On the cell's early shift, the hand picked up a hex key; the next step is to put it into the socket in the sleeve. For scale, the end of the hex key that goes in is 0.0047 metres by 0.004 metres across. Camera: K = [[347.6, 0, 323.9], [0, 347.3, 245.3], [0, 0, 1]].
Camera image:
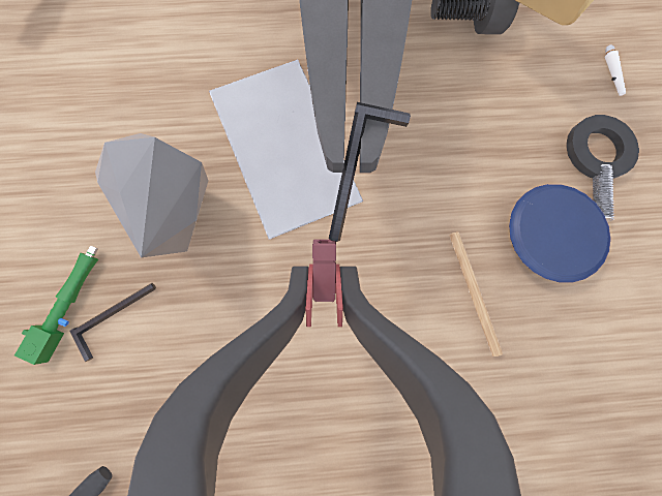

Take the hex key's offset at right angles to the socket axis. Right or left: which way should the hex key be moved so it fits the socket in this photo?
left
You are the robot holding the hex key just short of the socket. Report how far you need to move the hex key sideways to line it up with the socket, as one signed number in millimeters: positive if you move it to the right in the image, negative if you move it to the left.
-3.8 mm
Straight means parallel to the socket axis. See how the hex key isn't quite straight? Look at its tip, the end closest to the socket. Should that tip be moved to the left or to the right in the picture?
Right
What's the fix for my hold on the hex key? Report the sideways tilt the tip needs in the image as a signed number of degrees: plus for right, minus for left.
11°
